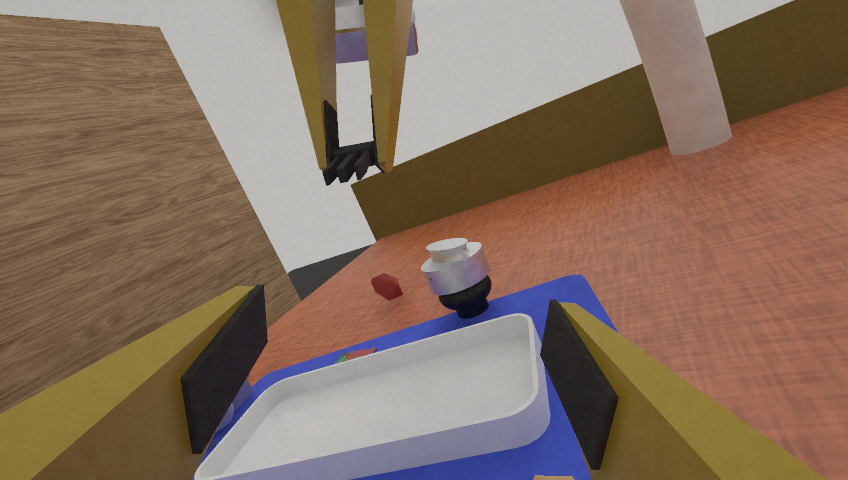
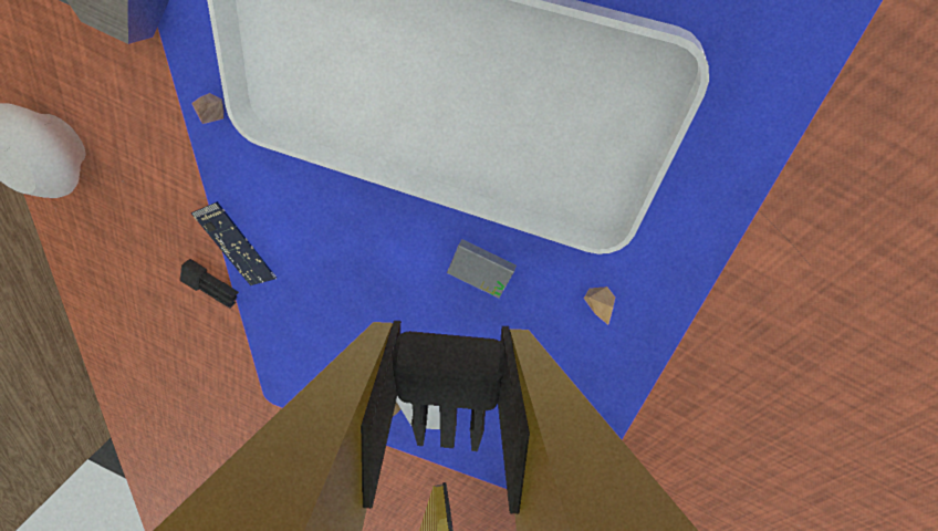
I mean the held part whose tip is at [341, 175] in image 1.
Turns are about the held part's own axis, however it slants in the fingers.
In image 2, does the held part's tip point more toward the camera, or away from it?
away
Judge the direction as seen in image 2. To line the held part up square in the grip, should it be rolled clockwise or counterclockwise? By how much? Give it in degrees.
3.6° counterclockwise
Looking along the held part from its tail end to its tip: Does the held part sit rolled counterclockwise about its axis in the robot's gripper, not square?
no
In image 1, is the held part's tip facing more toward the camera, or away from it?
toward
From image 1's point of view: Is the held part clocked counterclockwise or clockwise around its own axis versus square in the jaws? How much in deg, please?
3.6° counterclockwise
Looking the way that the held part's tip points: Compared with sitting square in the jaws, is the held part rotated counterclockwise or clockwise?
clockwise
